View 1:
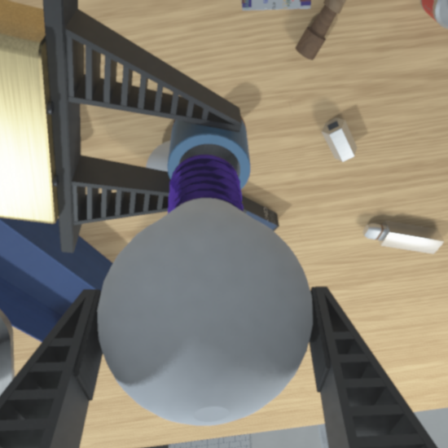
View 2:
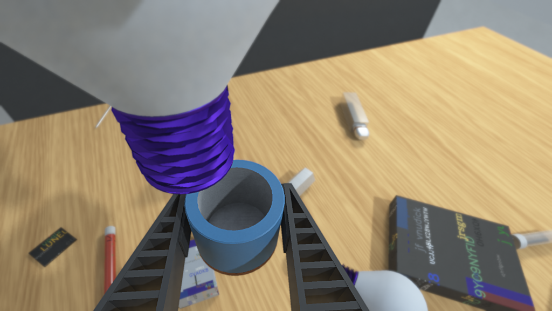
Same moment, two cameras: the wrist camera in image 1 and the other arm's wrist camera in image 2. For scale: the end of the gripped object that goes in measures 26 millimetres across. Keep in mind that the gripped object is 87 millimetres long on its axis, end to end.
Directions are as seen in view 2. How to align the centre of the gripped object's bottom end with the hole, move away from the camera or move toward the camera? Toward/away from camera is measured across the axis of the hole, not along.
away
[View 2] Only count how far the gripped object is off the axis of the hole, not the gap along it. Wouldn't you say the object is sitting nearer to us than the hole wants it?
Yes
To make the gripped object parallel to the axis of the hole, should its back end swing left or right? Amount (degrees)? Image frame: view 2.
right, 1°
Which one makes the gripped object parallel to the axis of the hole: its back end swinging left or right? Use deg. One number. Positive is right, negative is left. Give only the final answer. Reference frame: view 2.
1
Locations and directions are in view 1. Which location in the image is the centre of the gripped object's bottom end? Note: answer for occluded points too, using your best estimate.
[205, 182]
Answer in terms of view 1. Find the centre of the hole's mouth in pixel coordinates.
[209, 170]
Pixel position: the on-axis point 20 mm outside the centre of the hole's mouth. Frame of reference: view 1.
[209, 199]
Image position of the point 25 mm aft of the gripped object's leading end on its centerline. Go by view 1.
[206, 227]
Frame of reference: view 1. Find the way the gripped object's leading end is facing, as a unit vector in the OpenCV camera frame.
[-0.11, -0.69, 0.72]
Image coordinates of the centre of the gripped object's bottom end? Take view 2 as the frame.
[189, 159]
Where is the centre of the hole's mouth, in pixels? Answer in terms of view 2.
[235, 196]
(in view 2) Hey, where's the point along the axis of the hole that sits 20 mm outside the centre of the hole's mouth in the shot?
[233, 160]
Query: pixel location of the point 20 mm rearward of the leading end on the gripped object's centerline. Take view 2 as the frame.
[173, 101]
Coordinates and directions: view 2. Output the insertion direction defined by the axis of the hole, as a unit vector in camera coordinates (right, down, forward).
[-0.08, 0.67, 0.74]
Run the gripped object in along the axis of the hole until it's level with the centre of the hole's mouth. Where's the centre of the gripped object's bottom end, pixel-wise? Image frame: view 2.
[200, 205]
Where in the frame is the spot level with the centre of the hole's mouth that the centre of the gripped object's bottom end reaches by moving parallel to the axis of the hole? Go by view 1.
[206, 145]
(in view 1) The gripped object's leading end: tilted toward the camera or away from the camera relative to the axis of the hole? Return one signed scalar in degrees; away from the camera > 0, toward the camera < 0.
1
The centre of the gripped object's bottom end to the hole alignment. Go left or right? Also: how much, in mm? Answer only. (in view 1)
right, 1.6 mm
